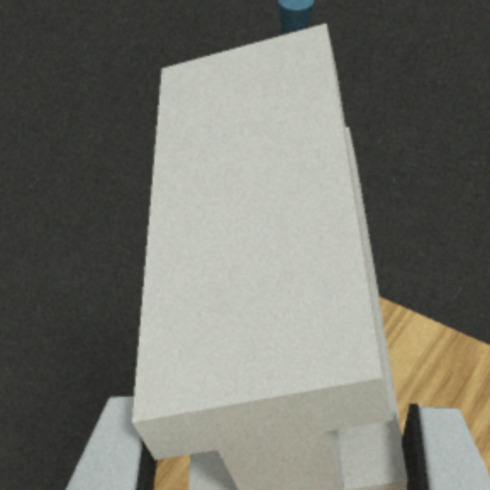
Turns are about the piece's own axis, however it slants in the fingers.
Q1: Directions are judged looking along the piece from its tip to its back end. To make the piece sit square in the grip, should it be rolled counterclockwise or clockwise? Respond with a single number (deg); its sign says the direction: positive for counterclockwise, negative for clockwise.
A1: 15
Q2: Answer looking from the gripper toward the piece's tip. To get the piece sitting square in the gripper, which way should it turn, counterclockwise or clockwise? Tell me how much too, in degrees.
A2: Clockwise, 15°
